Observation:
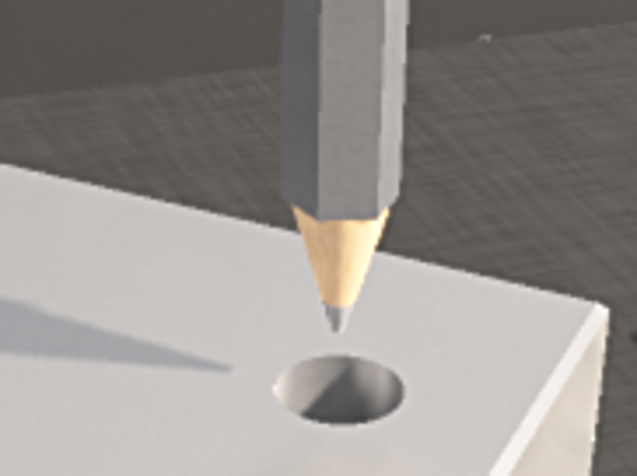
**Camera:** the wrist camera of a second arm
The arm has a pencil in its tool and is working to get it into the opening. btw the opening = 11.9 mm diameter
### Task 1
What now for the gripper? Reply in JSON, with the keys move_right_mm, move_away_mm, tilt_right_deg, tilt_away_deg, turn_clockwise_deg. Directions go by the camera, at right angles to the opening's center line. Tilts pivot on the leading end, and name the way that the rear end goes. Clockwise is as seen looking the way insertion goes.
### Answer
{"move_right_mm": 0.4, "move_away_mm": 0.0, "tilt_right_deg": 0, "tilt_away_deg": 0, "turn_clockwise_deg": 0}
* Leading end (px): (337, 330)
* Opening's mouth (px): (340, 389)
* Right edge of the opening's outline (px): (404, 391)
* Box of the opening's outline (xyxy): [275, 355, 404, 425]
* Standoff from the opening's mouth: 6.2 mm
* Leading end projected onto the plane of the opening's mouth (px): (335, 389)
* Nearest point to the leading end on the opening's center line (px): (341, 330)
